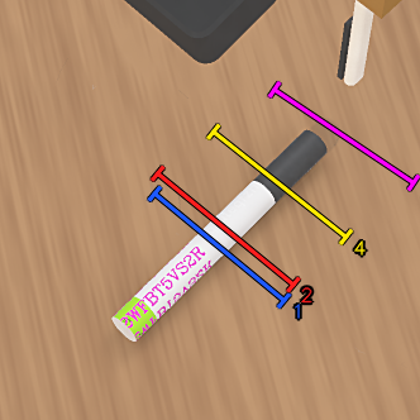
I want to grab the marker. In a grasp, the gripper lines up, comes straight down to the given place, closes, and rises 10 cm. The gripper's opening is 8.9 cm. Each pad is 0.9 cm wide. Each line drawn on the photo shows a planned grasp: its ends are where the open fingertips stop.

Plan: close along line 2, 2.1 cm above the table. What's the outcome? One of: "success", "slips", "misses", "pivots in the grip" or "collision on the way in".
misses
